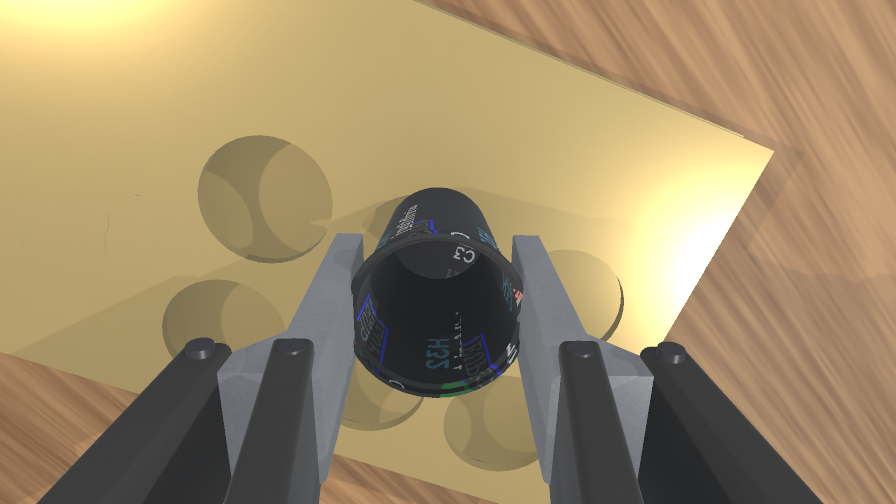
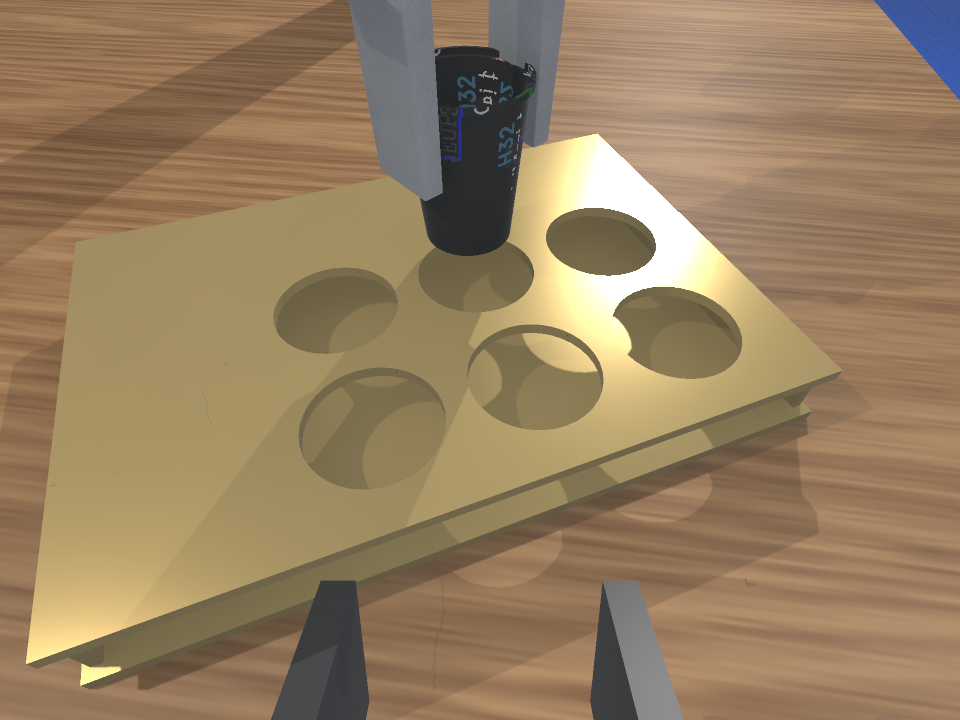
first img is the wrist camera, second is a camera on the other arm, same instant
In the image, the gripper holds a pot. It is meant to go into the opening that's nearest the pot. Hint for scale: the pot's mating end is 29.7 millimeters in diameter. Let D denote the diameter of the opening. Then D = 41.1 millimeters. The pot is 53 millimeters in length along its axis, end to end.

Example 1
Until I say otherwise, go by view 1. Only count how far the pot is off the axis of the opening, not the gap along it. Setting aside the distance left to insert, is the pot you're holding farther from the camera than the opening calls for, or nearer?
Nearer
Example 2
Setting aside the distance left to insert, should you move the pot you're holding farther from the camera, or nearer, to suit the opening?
Farther
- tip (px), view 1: [437, 235]
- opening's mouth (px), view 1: [418, 256]
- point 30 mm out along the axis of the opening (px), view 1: [415, 298]
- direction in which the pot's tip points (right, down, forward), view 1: [-0.01, -0.38, 0.93]
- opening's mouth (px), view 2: [476, 271]
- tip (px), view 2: [468, 229]
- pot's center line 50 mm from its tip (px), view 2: [464, 86]
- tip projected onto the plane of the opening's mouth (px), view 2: [469, 250]
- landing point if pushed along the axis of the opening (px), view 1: [438, 224]
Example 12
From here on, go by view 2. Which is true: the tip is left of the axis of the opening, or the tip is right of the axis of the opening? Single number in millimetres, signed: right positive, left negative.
-2
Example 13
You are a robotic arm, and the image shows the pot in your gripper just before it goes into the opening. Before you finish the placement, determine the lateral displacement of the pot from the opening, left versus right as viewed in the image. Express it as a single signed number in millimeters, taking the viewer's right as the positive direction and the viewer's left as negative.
-2 mm
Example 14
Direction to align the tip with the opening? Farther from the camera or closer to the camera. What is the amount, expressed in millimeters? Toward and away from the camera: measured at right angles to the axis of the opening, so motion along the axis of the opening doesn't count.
closer, 12 mm
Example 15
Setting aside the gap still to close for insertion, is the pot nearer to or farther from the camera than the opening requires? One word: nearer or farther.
farther
